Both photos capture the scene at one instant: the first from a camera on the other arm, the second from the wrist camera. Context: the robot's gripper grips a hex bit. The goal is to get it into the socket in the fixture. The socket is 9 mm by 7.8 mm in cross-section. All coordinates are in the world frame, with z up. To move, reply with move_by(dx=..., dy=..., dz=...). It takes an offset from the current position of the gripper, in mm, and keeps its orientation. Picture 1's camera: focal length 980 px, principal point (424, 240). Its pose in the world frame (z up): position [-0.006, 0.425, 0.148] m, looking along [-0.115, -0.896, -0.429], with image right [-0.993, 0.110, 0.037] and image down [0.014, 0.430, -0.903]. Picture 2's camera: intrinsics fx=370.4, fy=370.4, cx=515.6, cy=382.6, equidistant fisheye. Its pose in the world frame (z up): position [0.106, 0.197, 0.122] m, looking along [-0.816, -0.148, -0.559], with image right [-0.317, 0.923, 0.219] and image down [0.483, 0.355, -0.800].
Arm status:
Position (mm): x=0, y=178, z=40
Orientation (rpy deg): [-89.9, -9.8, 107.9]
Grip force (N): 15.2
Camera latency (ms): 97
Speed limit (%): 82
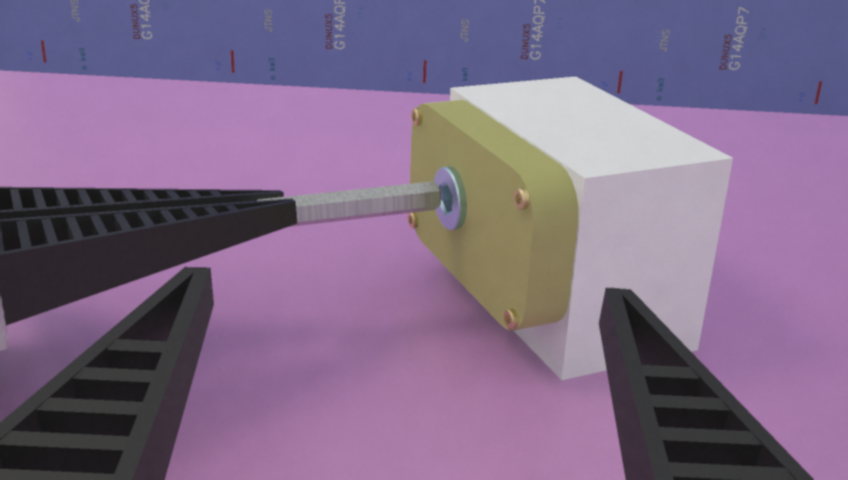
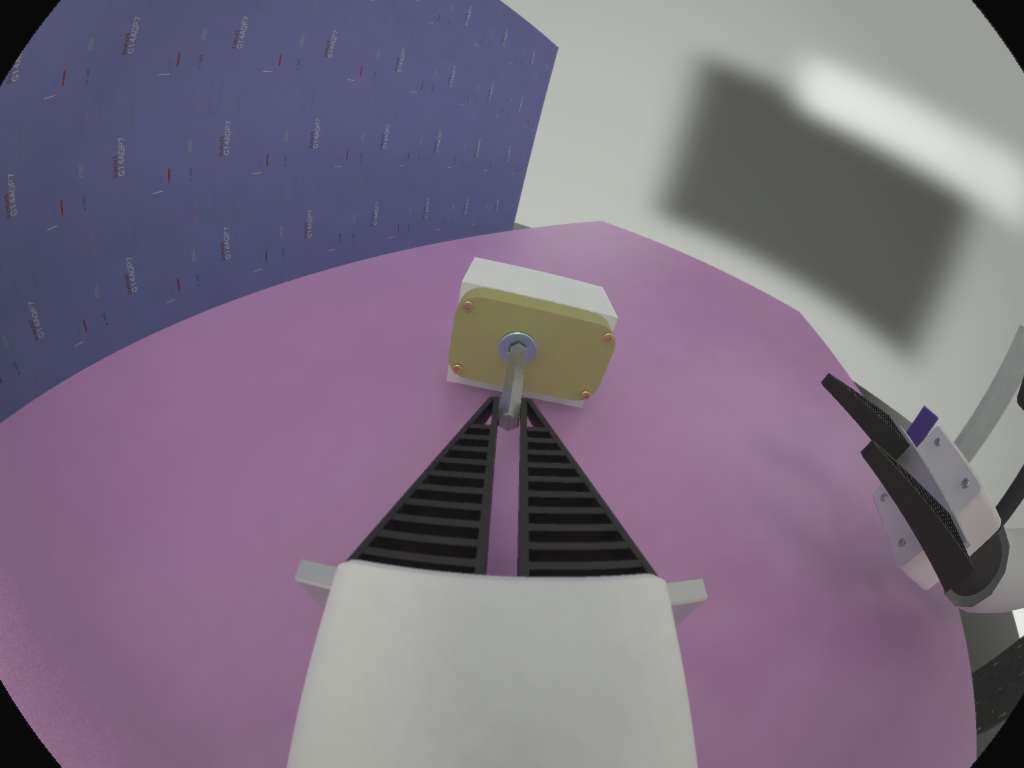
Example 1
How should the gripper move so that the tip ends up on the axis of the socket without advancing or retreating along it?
move_by(dx=0, dy=0, dz=-2)
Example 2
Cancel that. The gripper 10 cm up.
move_by(dx=0, dy=0, dz=100)
